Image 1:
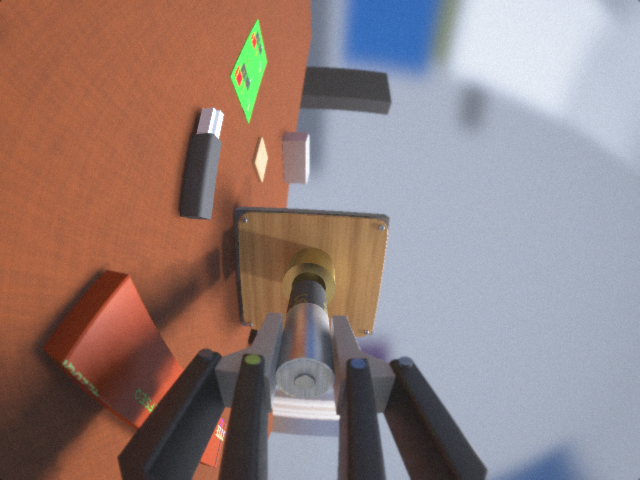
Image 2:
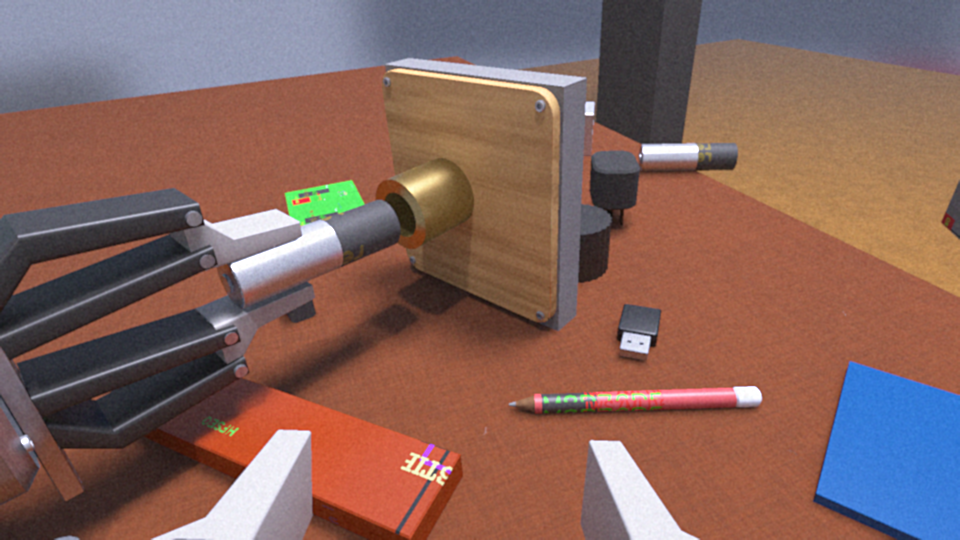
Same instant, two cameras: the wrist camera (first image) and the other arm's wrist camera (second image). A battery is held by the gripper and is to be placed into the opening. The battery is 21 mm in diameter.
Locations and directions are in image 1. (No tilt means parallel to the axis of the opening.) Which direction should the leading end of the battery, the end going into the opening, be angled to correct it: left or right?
right
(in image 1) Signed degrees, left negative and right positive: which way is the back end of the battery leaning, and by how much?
+3°
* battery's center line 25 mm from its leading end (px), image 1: (307, 317)
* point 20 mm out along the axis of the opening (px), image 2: (364, 231)
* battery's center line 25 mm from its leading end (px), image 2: (337, 241)
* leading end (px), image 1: (307, 296)
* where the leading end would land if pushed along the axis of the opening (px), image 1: (308, 289)
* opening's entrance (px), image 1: (308, 288)
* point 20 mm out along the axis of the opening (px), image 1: (306, 303)
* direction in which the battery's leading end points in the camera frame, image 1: [-0.03, -0.22, 0.98]
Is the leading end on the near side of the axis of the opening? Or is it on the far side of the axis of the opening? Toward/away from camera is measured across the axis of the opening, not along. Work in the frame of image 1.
far side
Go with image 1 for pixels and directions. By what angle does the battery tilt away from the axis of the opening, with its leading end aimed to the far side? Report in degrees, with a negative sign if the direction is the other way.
3
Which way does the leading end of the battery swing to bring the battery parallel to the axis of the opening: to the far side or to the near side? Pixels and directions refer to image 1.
near side
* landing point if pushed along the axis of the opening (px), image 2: (401, 215)
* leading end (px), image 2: (386, 222)
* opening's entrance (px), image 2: (399, 215)
